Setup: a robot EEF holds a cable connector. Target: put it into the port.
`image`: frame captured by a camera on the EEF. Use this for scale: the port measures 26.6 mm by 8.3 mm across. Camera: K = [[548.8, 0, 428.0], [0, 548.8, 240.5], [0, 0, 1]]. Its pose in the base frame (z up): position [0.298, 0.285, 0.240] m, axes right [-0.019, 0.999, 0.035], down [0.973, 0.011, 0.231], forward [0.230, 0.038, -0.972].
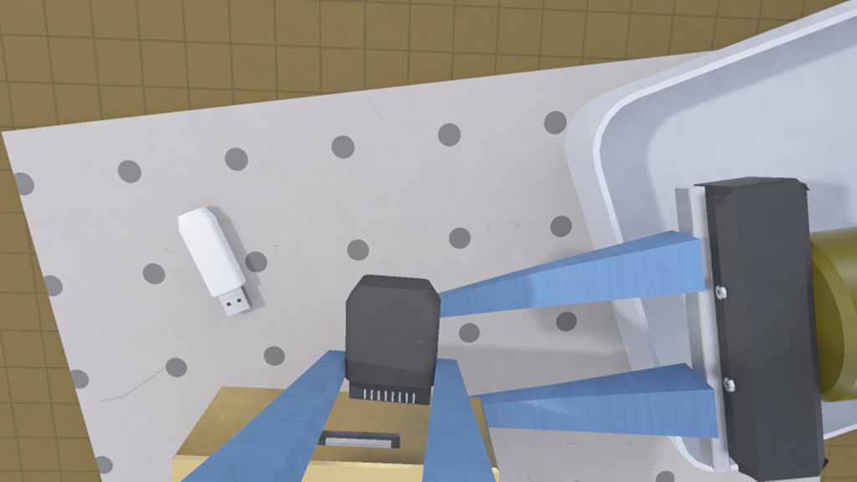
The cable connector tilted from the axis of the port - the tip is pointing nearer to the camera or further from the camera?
Further
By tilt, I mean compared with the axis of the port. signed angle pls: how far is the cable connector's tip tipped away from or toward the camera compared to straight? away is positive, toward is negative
+5°
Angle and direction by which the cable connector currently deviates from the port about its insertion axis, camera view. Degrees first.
6° clockwise
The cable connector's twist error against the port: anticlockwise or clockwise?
The twist error is clockwise.
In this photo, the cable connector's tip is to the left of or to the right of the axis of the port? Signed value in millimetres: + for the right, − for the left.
9.4
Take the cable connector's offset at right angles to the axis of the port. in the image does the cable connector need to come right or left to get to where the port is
left
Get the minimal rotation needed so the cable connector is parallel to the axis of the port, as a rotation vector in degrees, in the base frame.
[0, -5, -1]
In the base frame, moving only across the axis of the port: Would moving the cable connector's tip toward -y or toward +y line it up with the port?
-y
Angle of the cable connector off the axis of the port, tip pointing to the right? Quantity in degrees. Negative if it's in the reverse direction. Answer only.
1
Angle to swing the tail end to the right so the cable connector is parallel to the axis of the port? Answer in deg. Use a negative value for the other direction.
1
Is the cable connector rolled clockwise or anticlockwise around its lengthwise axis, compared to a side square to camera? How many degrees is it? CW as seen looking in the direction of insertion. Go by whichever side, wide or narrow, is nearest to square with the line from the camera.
6 deg clockwise
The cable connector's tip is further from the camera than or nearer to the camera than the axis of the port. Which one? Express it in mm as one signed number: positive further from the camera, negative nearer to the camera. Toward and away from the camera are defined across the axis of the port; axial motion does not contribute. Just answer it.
4.5
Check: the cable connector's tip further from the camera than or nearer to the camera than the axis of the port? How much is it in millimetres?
4.5 mm further
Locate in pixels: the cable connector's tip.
x=390, y=395
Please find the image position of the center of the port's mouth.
x=358, y=439
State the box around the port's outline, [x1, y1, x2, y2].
[314, 429, 400, 448]
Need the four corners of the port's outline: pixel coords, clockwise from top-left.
x=318, y=429, x=400, y=433, x=400, y=448, x=314, y=445
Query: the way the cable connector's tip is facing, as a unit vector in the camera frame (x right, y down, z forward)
[-0.05, 0.95, 0.31]
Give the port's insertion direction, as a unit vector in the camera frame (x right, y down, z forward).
[-0.07, 0.97, 0.23]
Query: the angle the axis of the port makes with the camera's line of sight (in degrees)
57
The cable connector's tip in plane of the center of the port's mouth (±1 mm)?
No
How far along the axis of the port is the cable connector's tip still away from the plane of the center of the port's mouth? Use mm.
13.0 mm
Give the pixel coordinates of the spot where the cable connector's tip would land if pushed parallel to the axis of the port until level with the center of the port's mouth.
x=388, y=431
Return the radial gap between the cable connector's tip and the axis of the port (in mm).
10.4
